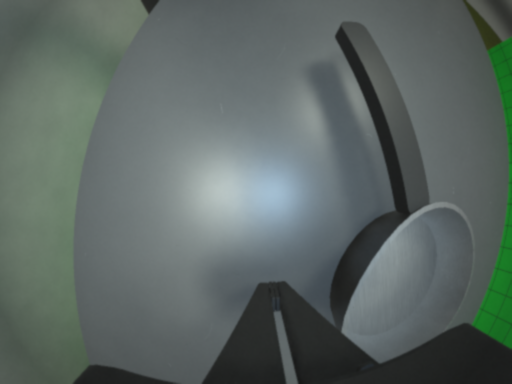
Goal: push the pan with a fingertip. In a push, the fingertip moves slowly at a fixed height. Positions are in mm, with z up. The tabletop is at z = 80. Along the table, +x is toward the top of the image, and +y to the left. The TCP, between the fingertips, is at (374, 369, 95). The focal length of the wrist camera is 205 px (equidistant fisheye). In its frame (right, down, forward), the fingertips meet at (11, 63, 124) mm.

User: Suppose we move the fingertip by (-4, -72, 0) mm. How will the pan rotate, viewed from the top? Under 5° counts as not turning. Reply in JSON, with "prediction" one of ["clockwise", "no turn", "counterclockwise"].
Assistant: {"prediction": "no turn"}

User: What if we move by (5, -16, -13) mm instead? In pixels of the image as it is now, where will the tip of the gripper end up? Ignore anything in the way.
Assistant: (293, 272)

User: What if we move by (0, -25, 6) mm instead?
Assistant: (311, 289)

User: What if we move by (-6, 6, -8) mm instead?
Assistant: (262, 290)
